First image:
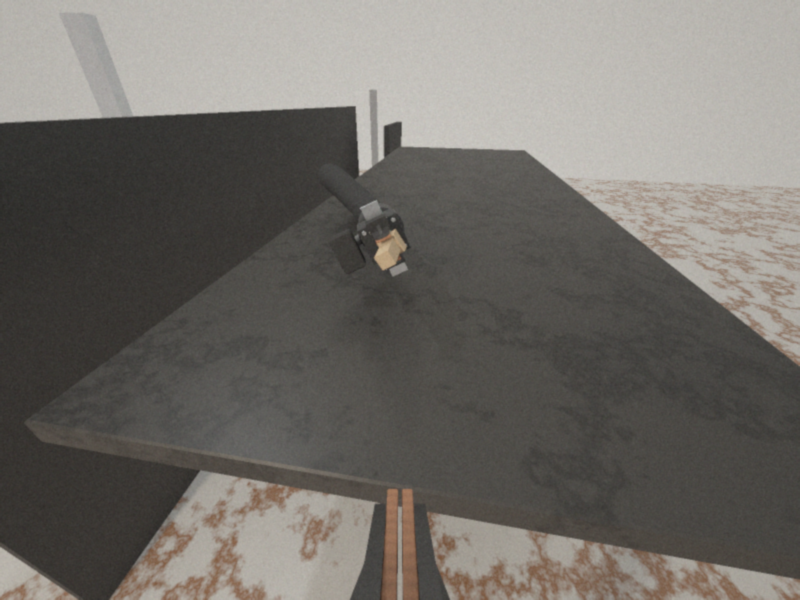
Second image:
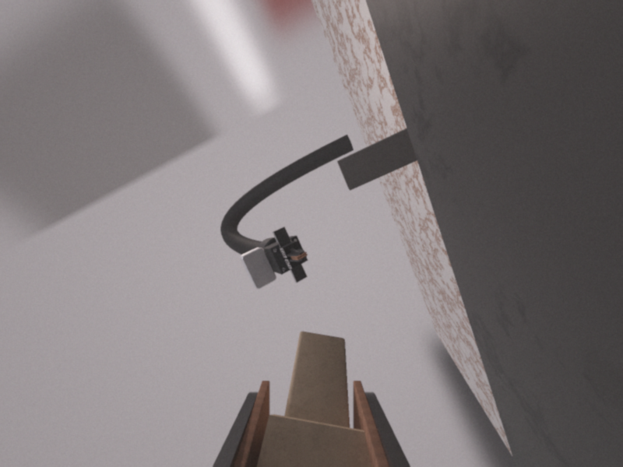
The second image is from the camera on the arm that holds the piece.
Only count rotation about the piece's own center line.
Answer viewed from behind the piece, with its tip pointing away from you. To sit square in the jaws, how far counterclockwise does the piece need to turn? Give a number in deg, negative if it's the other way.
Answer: 7
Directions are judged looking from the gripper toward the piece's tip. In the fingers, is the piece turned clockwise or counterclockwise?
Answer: Clockwise
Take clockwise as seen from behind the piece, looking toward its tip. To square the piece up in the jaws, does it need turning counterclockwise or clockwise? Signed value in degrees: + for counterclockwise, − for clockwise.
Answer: 7
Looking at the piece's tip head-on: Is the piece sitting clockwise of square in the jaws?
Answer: No
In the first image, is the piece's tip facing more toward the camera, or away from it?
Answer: Toward
